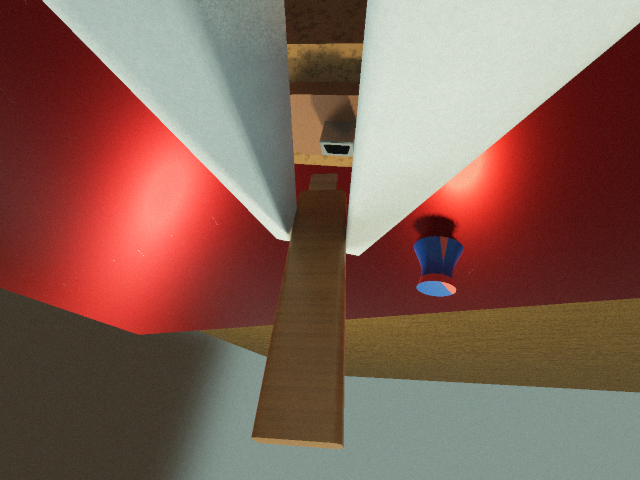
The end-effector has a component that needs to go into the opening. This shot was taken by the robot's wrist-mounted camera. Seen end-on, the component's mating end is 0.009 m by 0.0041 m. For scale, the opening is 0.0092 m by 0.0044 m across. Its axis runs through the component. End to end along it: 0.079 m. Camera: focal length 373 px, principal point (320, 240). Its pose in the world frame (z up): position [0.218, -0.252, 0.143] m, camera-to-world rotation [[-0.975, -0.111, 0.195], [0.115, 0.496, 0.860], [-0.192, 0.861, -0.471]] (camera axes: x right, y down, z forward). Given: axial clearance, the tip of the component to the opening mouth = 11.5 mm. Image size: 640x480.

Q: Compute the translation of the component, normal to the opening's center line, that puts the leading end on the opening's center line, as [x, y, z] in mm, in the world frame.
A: [-2.3, -1.5, 0.0]
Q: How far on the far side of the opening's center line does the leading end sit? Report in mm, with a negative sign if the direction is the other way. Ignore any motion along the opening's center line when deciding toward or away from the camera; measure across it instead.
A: 2
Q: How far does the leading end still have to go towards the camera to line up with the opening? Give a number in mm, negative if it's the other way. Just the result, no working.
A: 2
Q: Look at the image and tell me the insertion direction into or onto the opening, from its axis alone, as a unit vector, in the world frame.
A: [0.00, 0.00, -1.00]
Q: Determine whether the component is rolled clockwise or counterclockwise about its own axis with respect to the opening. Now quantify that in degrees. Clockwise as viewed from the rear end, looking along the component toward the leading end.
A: Counterclockwise, 1°
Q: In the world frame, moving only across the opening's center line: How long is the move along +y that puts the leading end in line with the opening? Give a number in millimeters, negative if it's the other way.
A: -2
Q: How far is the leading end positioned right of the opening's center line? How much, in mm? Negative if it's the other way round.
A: -2
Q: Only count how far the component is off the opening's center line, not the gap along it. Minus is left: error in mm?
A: -2 mm
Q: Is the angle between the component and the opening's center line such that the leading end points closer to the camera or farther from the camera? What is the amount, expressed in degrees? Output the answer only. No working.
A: Farther, 8°
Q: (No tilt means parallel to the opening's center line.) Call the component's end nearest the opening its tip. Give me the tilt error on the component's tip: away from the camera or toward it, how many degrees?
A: Away from the camera, 8°
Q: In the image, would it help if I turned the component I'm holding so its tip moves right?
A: Yes
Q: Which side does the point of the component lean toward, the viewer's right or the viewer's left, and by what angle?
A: The viewer's left, 5°
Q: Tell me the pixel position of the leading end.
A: (324, 178)
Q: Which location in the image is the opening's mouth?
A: (337, 149)
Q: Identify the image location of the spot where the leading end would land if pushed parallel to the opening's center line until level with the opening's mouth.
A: (331, 152)
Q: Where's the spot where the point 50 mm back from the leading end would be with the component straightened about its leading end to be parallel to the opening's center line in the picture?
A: (290, 322)
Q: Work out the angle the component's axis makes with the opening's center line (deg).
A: 10°
